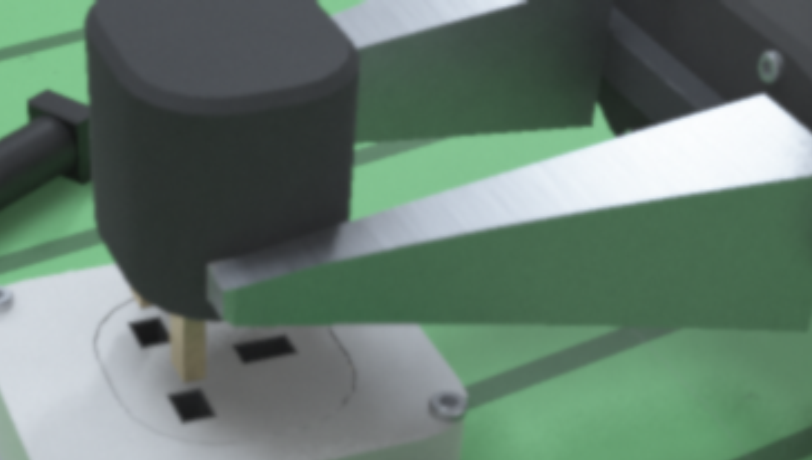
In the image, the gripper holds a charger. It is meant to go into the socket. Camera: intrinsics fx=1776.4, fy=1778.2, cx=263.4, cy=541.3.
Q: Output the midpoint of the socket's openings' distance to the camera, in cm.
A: 30.4 cm
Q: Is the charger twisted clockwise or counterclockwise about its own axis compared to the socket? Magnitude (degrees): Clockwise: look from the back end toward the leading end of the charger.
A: Counterclockwise, 1°
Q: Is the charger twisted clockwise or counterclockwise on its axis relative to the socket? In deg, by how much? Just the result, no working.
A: Counterclockwise, 1°
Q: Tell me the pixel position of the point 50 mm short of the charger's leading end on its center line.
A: (220, 53)
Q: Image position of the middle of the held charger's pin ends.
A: (219, 323)
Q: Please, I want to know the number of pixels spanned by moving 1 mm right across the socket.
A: 5.9
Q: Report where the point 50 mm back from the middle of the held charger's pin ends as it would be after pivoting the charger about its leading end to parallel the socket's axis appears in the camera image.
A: (221, 50)
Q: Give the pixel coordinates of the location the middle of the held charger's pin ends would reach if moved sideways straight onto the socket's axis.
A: (223, 339)
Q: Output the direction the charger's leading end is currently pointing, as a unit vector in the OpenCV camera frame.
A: [-0.02, 0.73, 0.68]
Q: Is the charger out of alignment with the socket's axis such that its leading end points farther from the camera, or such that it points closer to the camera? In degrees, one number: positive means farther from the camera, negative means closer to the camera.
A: 1
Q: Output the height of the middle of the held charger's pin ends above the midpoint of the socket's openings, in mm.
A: 3.6 mm
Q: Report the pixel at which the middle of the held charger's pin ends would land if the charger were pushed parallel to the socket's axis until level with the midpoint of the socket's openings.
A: (219, 341)
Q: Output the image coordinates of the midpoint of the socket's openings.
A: (223, 357)
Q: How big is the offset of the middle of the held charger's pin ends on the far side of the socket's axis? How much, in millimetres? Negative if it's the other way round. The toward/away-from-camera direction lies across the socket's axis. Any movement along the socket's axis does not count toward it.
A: 4.8
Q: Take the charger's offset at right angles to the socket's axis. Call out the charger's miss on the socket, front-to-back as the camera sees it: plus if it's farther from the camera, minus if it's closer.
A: +4.8 mm
